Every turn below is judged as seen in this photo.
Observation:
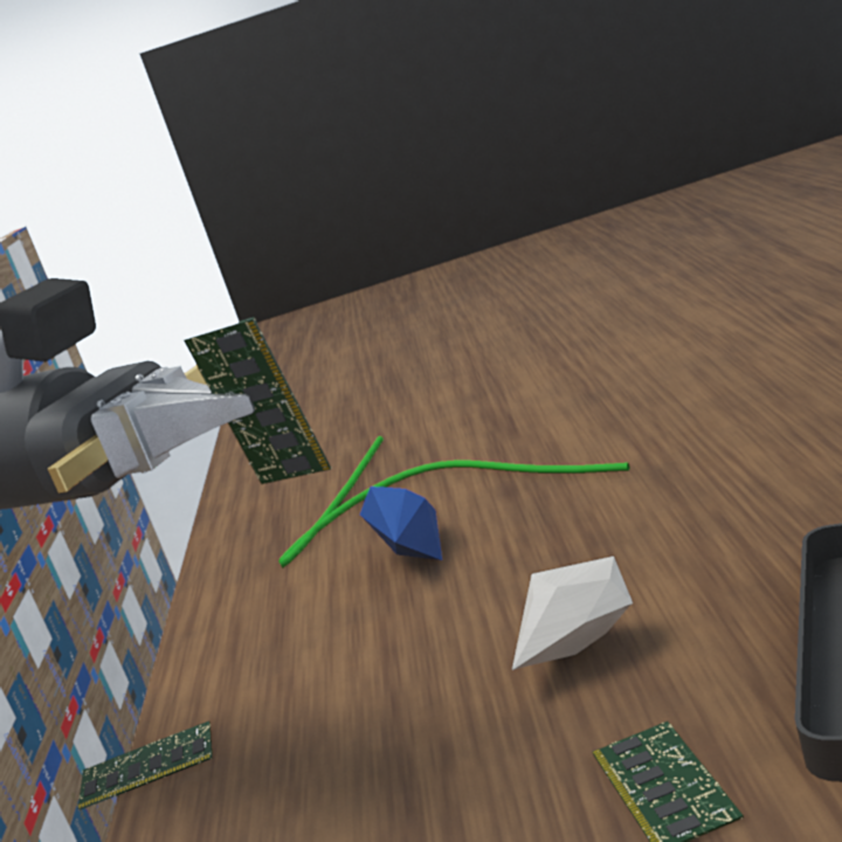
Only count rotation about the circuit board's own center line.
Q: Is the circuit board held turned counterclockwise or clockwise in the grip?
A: Counterclockwise
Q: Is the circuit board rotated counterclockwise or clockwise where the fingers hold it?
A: Counterclockwise
